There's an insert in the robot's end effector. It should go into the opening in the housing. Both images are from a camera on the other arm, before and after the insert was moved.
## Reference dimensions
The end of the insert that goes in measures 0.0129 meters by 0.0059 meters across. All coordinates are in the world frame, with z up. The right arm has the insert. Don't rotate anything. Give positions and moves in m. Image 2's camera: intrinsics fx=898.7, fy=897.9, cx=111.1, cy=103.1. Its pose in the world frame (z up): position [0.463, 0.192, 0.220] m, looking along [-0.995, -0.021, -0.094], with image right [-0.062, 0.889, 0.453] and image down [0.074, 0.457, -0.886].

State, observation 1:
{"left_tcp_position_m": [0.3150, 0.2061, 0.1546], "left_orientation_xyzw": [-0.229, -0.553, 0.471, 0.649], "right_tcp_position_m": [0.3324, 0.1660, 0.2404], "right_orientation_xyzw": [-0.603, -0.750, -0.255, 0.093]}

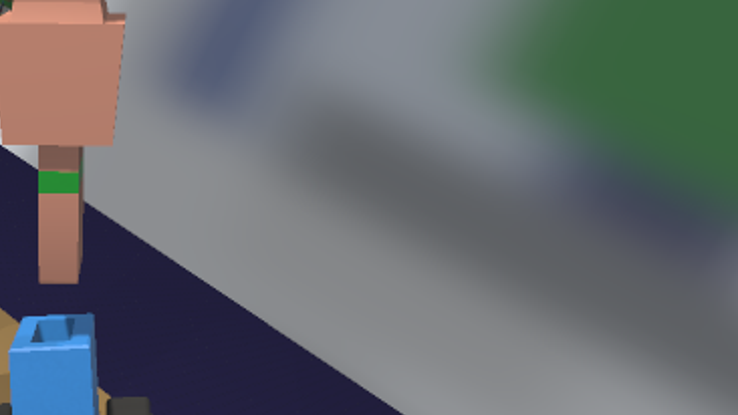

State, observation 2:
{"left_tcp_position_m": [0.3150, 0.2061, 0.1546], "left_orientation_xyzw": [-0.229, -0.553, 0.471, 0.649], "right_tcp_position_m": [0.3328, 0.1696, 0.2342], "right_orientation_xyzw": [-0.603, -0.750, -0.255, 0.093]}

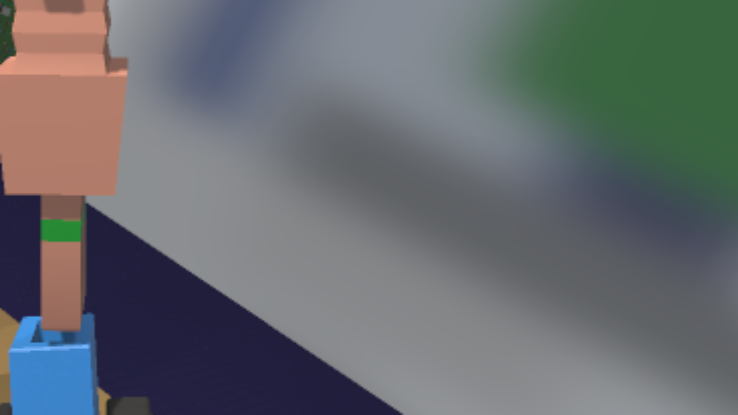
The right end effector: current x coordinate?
0.3328 m
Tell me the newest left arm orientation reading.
[-0.229, -0.553, 0.471, 0.649]
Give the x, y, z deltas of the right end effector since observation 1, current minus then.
[0.0004, 0.0036, -0.0062]
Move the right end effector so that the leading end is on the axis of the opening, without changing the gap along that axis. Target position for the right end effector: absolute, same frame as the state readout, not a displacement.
[0.3288, 0.1676, 0.2328]
